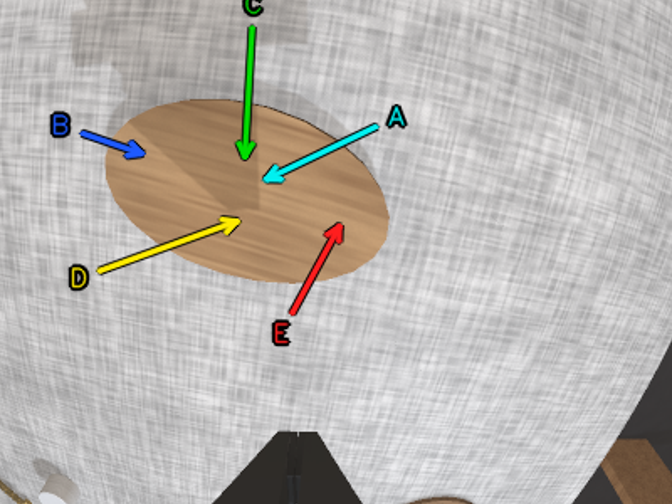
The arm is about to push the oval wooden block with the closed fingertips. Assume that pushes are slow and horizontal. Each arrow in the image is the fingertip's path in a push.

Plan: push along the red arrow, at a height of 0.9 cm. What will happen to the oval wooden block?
It slides, and turns counterclockwise by about 25° (seen from above).

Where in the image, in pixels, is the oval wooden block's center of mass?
[243, 190]

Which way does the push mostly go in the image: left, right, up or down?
up

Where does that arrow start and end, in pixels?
From [292, 312] to [339, 226]
